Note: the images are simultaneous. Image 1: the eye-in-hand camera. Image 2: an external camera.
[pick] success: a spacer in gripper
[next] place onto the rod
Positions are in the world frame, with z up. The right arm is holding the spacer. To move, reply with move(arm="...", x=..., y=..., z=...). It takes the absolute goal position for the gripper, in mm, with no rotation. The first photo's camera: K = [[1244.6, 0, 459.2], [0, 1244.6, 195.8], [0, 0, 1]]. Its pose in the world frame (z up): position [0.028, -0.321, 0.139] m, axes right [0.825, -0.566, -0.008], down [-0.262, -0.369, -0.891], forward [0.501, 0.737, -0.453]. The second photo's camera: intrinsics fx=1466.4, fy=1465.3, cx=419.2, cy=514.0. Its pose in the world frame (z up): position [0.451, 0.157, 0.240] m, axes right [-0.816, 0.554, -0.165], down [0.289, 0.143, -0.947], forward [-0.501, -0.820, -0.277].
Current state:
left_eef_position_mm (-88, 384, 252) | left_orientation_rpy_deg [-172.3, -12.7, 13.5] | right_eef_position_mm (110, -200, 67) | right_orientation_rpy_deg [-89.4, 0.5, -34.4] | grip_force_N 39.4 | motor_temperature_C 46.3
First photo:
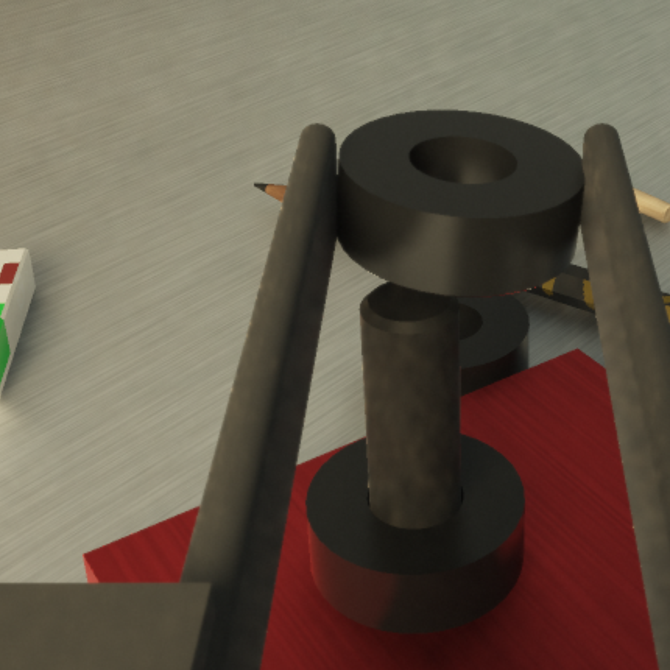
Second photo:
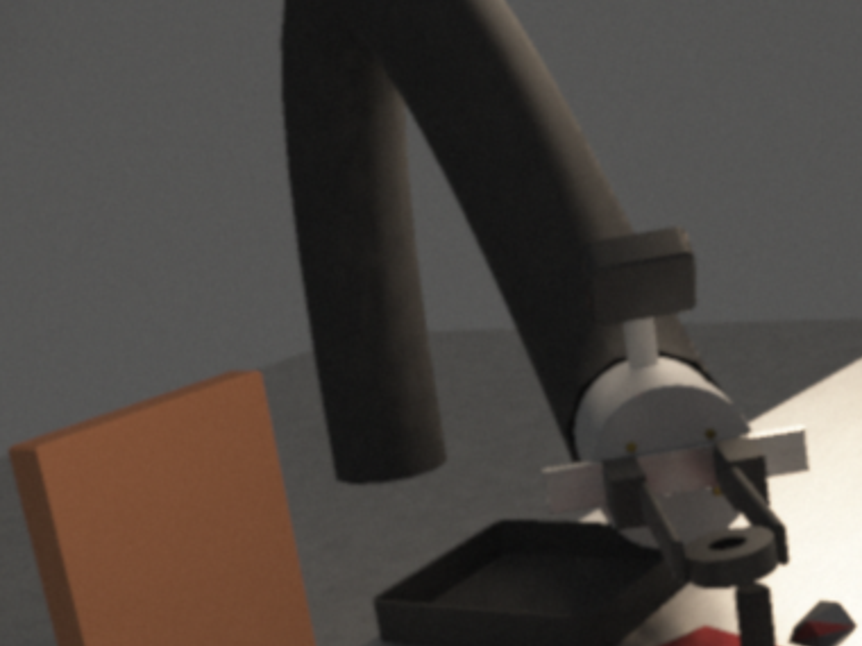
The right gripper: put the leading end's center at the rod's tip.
move(arm="right", x=103, y=-199, z=59)

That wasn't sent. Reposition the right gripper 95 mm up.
move(arm="right", x=110, y=-200, z=162)
